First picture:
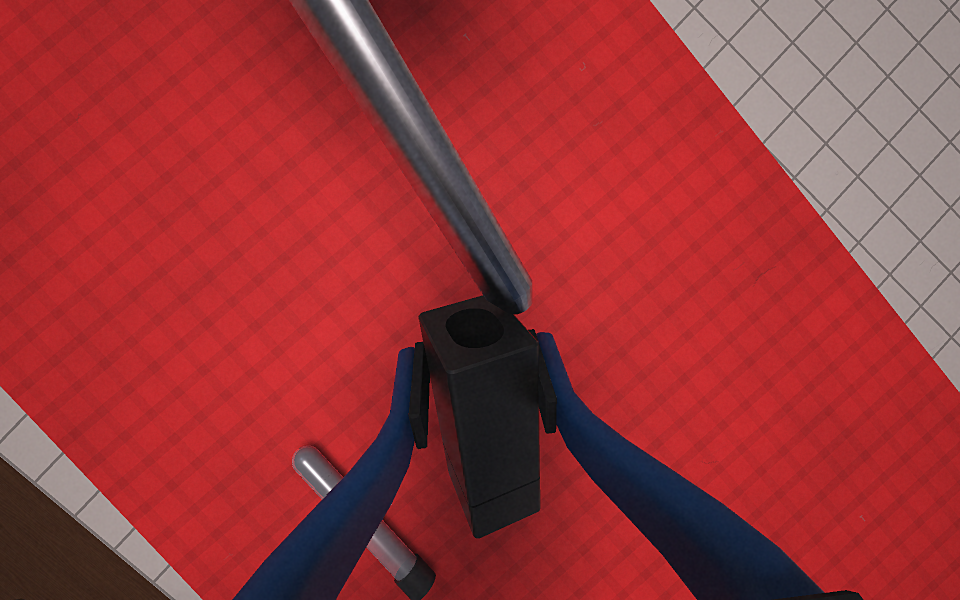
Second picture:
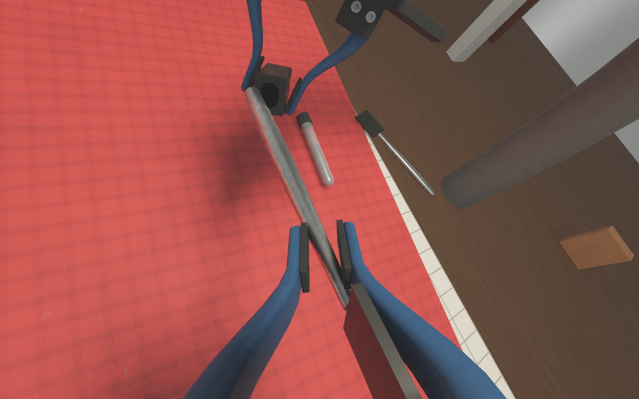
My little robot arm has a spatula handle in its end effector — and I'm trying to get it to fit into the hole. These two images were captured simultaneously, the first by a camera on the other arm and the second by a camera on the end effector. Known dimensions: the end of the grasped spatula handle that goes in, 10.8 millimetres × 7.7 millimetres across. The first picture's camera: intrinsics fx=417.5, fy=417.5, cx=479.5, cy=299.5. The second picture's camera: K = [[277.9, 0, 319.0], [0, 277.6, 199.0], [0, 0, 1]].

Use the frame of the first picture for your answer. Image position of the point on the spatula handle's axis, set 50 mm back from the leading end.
(348, 32)
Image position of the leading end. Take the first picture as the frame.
(518, 305)
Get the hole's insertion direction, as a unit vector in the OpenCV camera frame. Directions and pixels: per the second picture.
[-0.04, -0.52, 0.85]
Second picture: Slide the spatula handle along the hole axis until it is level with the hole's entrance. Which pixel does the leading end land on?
(251, 92)
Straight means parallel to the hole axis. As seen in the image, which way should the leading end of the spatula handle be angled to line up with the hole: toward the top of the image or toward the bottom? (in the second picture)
bottom
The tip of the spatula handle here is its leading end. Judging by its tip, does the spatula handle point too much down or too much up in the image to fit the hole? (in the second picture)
up
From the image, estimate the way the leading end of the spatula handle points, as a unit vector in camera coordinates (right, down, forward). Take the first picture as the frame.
[0.51, 0.76, 0.41]
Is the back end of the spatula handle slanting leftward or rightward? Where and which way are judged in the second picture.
It slants rightward.
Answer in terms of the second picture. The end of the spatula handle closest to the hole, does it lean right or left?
It leans left.
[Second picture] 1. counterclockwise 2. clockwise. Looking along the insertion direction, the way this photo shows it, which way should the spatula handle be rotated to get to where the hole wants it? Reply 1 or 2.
2
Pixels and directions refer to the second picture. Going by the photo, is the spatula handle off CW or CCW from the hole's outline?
It's off 15.1° CCW.
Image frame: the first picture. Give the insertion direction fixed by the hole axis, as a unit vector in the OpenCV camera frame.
[0.08, 0.85, 0.53]
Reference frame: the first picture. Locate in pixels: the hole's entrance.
(474, 326)
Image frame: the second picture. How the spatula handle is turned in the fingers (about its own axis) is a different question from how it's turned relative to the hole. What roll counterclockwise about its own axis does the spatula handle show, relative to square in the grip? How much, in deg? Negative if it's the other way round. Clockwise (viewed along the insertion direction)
-3.0
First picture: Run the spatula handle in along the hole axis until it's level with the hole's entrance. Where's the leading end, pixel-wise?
(518, 312)
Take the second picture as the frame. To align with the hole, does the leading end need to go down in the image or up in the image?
Down
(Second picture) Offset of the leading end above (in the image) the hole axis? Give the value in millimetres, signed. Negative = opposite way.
1
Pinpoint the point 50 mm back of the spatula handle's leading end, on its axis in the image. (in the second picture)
(278, 151)
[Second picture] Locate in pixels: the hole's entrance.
(269, 95)
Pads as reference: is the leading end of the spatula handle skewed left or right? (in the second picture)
Left
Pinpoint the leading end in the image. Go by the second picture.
(251, 93)
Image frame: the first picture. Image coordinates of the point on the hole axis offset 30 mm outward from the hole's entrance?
(455, 157)
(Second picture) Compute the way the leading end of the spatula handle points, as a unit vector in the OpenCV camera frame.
[-0.37, -0.71, 0.61]
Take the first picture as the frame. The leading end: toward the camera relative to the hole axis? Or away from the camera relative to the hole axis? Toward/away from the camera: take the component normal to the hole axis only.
Away
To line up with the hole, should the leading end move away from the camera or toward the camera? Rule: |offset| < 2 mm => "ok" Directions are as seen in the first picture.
Toward
